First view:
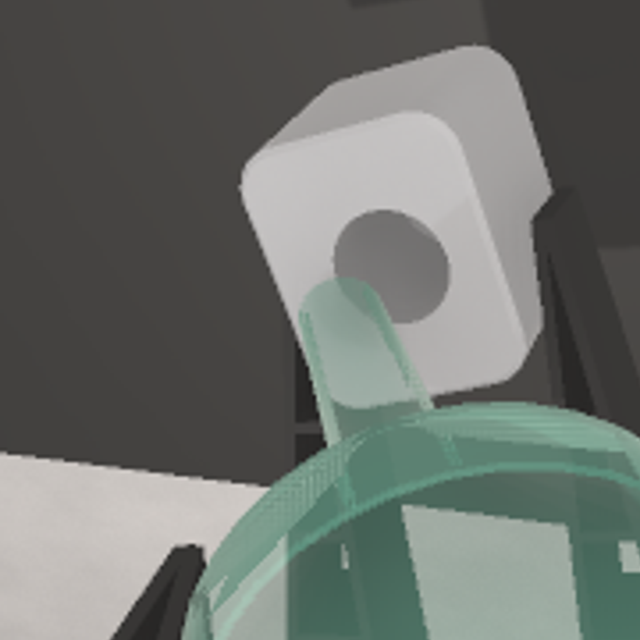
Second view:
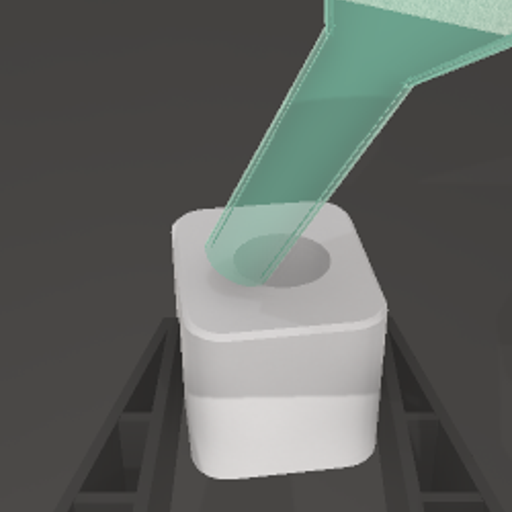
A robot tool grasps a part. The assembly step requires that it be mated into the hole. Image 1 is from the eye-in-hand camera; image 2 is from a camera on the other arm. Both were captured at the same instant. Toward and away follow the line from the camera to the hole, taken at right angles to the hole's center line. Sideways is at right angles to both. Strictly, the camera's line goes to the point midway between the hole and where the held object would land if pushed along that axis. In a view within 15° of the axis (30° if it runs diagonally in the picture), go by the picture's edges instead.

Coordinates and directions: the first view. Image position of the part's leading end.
(341, 316)
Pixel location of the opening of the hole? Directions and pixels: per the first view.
(391, 268)
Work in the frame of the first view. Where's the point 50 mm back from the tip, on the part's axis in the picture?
(417, 526)
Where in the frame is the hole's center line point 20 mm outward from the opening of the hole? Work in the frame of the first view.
(340, 334)
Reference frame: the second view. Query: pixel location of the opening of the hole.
(281, 259)
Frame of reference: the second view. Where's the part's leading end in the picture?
(237, 259)
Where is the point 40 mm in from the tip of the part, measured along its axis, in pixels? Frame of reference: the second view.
(374, 49)
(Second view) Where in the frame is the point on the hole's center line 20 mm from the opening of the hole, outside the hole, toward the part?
(283, 146)
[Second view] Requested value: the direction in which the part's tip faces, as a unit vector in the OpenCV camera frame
[-0.46, 0.65, 0.61]
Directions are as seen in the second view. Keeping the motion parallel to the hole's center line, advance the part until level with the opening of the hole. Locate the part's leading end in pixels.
(237, 276)
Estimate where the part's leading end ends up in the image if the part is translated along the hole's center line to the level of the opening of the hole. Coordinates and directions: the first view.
(348, 306)
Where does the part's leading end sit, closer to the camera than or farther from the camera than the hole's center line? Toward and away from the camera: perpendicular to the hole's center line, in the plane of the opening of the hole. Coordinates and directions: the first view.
farther
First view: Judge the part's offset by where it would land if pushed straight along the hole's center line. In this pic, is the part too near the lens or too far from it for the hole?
Too far
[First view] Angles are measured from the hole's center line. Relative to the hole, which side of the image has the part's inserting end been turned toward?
Left
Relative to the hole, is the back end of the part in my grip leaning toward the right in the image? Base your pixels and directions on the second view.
Yes
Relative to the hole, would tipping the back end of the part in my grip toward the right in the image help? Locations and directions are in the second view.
No
